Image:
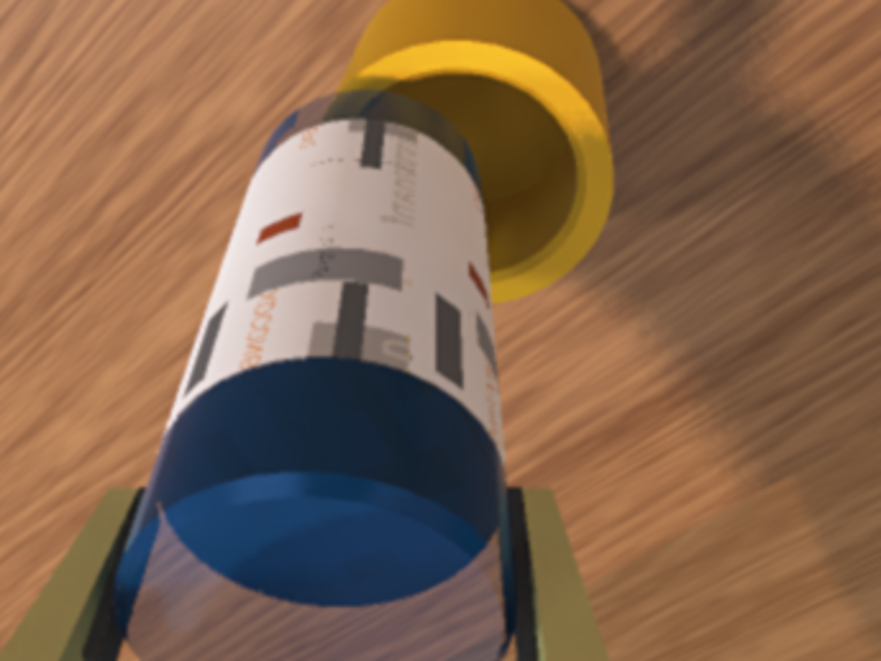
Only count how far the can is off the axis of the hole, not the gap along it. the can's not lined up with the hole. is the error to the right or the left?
to the left
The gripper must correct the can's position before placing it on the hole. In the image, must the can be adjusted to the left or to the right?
To the right
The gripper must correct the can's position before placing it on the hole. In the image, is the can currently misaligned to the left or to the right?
To the left
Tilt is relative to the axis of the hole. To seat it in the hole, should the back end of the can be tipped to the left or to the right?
left
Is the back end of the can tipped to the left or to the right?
right
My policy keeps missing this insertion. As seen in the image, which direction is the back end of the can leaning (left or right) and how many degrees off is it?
Right, 6 degrees
